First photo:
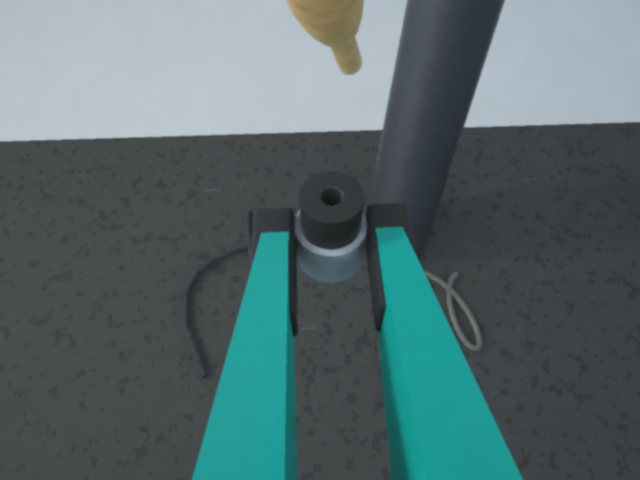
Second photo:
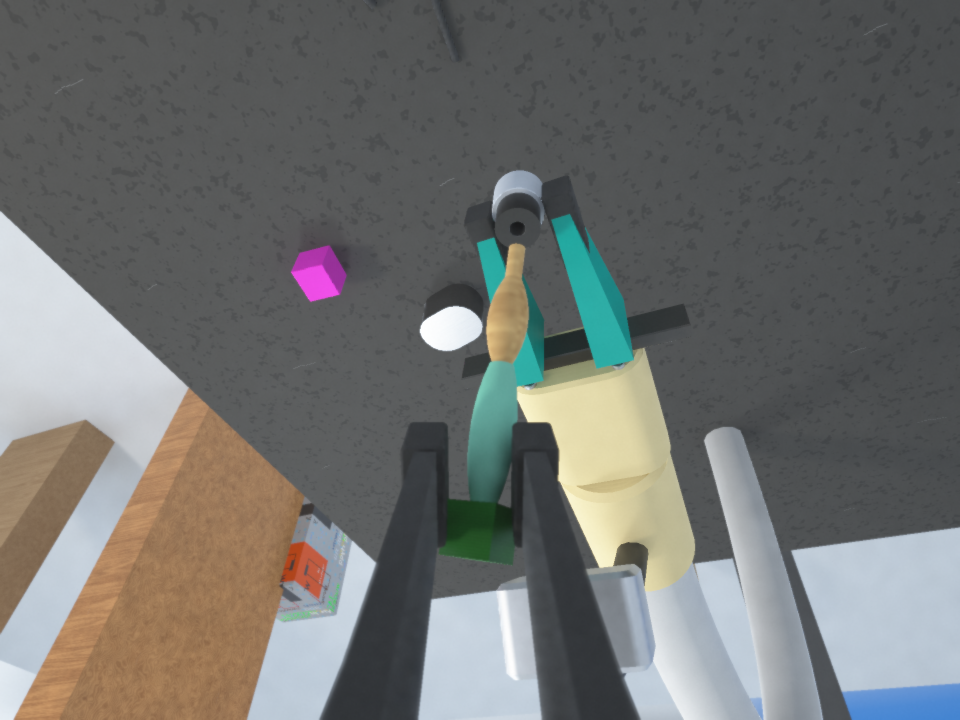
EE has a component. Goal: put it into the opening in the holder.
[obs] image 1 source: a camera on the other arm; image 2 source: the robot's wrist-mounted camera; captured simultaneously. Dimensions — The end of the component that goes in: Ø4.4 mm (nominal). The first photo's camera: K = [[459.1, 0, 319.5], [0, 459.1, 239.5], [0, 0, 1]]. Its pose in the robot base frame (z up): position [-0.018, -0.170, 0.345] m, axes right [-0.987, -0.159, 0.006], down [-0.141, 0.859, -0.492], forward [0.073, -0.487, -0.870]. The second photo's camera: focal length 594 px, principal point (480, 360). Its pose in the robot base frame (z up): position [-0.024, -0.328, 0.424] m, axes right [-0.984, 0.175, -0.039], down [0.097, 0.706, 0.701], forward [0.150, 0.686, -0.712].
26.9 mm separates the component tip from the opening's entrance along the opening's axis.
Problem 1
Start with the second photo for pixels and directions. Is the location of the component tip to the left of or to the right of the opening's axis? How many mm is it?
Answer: Right, 0.2 mm
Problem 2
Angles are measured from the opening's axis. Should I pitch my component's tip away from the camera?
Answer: Yes.
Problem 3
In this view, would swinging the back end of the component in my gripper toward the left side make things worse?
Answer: Yes
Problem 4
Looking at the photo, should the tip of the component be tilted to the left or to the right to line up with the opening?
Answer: To the left.
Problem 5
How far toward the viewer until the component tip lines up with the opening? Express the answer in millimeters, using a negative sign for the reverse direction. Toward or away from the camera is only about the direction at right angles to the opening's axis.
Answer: -9.3
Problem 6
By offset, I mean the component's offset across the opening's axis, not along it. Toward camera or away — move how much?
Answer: 9.3 mm away from the camera.
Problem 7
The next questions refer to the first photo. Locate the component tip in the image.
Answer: (350, 63)
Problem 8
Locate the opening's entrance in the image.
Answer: (331, 196)
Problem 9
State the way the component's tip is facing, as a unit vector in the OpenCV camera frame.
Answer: [0.23, 0.11, 0.97]
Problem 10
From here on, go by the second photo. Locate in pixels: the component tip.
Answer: (517, 247)
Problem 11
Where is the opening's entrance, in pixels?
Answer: (517, 229)
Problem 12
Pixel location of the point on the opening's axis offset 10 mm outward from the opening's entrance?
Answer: (516, 245)
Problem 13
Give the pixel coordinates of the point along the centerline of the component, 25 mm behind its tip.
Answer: (506, 333)
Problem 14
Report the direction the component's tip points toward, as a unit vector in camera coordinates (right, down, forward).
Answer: [0.14, -0.94, 0.32]
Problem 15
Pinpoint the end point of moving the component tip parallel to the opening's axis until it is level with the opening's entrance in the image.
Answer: (519, 201)
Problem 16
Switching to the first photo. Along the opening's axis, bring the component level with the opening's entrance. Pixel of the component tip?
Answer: (345, 166)
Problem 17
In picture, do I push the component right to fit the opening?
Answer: No
